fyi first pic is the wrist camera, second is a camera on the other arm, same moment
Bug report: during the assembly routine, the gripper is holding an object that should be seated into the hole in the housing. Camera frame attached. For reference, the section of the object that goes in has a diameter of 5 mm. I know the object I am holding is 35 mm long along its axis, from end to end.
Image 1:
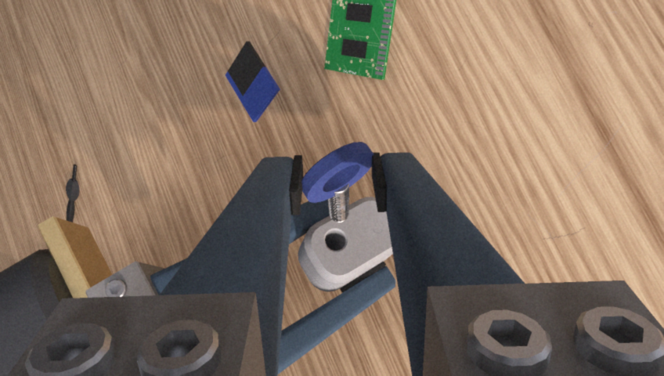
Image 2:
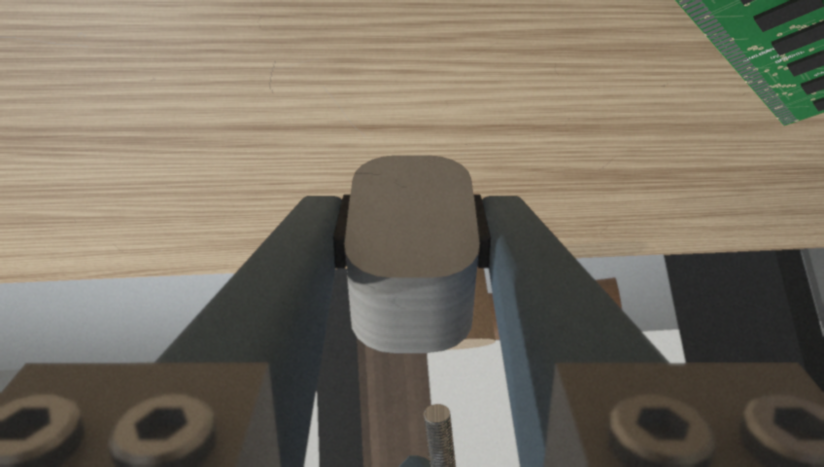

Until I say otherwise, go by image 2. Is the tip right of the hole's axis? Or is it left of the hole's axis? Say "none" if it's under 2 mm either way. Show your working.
Tip at (437, 412), hole at (425, 316)
Gap along the axis ≈ 22.8 mm
Pushed straight in, it lands at (440, 328)
Its miss has a component of 15.7 px right
Scale that way ≈ 6.25 px/mm
Offset = 15.7 / 6.25 = 2.5 mm
So: Right
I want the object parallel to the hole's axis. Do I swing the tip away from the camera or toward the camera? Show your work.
Tip at (437, 412)
10 mm back along its center line: (441, 451)
If it were straight, that would be at (435, 443)
The difference has a component of 7.7 px toward the camera
At about 4.71 px/mm, that's 7.7 / 4.71 = 1.6 mm
Its tail end leans asin(1.6 / 10) = 9° that way, so its tip points away from the camera
So: Toward
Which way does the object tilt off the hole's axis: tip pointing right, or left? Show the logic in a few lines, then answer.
Tip at (437, 412)
10 mm back along its center line: (441, 451)
If it were straight, that would be at (435, 443)
The difference has a component of 5.9 px right
At about 5.28 px/mm, that's 5.9 / 5.28 = 1.1 mm
Its tail end leans asin(1.1 / 10) = 6° that way, so its tip points left
So: Left
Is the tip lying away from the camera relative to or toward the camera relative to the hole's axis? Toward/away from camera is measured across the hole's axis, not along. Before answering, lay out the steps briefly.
Image 2: tip at (437, 412), hole at (425, 316)
Image 1: tip at (338, 213), hole at (335, 240)
Let g be the gap along the axis, d the offset away from image 2's camera, and s the offset to the right in image 2
s ≈ 2.5 mm
In image 2 it looks 17.3 mm out along the axis: 0.68 g - 0.74 d + 0.01 s = 17.3
In image 1 it looks 5.8 mm out along the axis: 0.31 g + 0.89 d + 0.34 s = 5.8
Solving: g = 22.8 mm, d = -2.4 mm
So: Toward
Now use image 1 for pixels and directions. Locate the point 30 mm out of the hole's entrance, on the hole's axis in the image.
(358, 207)
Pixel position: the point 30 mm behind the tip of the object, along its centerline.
(337, 166)
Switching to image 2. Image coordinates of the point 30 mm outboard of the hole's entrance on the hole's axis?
(423, 423)
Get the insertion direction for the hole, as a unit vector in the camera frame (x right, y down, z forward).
[0.00, -0.76, -0.65]
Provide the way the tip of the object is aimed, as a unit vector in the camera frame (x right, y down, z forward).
[-0.10, -0.86, -0.51]
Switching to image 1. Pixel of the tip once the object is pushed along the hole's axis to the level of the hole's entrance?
(324, 237)
